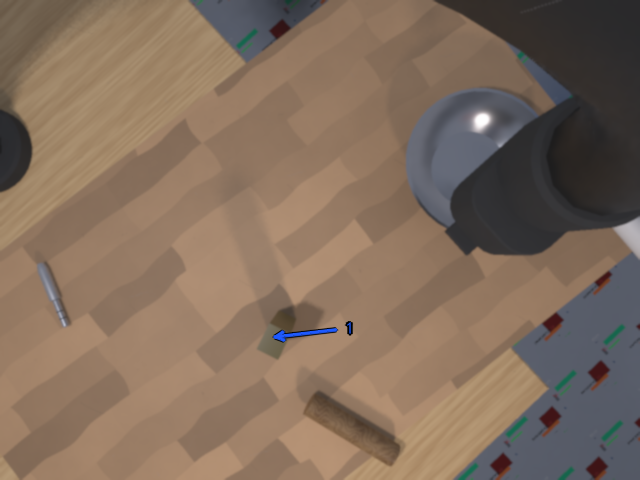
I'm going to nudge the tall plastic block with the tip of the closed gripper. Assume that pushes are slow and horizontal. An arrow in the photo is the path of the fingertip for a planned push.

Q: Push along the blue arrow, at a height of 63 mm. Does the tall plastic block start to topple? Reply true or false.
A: true
